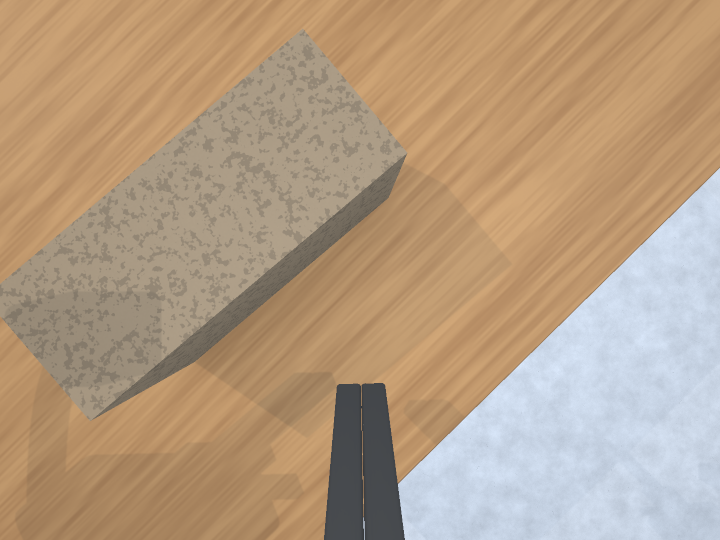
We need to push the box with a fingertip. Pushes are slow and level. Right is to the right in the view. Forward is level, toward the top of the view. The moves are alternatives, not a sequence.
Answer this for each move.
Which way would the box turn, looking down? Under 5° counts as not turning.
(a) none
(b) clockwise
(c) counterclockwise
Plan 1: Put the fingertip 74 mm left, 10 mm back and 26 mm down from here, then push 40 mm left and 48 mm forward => b
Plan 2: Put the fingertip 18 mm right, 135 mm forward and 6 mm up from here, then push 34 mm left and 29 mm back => a
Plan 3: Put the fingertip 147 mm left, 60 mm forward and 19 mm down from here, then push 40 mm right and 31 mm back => c
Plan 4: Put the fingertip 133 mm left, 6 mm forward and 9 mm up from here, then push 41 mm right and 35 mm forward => a
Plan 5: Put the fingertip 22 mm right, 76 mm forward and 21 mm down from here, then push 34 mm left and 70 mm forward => c
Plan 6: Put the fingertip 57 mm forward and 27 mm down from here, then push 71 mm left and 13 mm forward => a
